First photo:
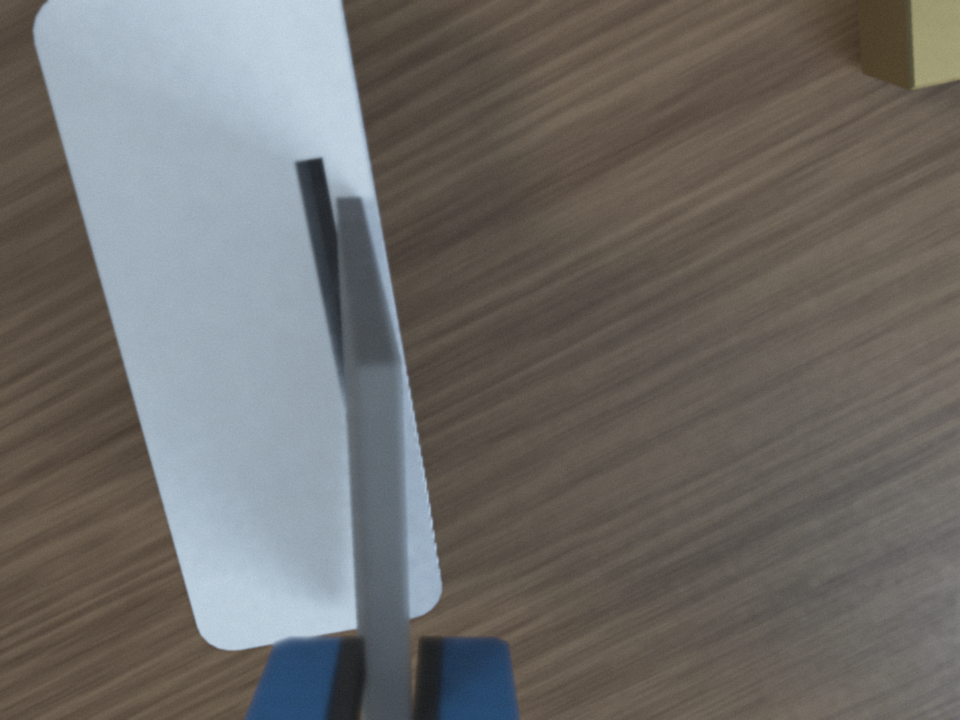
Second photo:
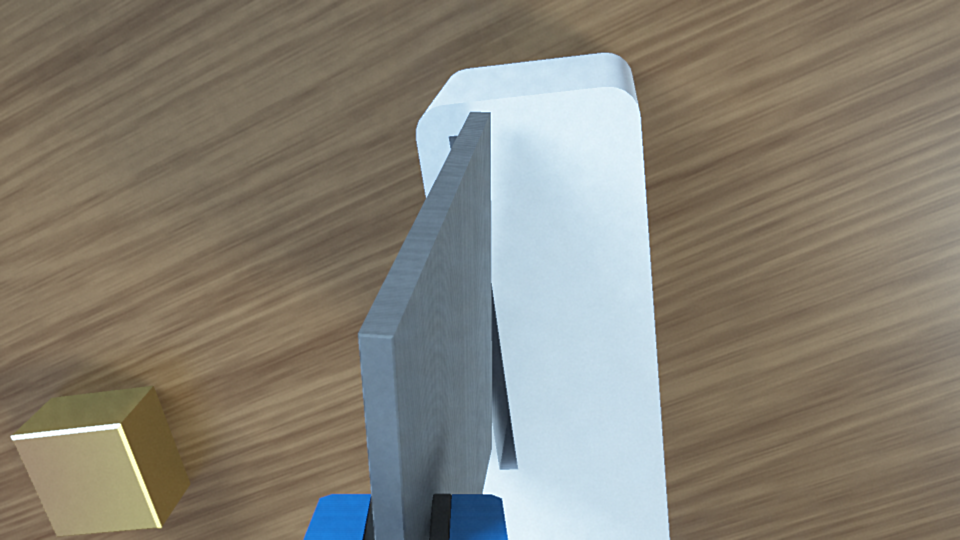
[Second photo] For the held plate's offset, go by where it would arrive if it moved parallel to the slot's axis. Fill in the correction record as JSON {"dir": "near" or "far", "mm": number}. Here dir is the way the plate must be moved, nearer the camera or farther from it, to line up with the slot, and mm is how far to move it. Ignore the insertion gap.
{"dir": "far", "mm": 5.0}
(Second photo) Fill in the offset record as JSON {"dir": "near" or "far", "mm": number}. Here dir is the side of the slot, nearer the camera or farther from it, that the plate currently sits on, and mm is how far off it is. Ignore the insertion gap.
{"dir": "near", "mm": 5.0}
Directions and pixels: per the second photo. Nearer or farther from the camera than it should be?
nearer
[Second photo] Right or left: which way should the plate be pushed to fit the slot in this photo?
It should be pushed to the right.
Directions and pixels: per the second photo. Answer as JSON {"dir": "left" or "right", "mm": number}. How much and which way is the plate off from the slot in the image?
{"dir": "left", "mm": 1.6}
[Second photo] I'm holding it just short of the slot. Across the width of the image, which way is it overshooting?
To the left.
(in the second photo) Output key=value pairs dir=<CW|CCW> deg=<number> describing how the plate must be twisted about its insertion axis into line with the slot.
dir=CCW deg=8
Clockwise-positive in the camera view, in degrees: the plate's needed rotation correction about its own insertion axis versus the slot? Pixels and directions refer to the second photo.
-8°
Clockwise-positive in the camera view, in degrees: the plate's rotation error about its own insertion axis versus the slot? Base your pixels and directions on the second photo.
8°
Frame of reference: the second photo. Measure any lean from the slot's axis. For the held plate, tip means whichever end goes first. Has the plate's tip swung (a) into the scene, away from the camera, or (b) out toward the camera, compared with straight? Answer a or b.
b
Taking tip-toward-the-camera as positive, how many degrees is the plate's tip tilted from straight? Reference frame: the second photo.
4 degrees
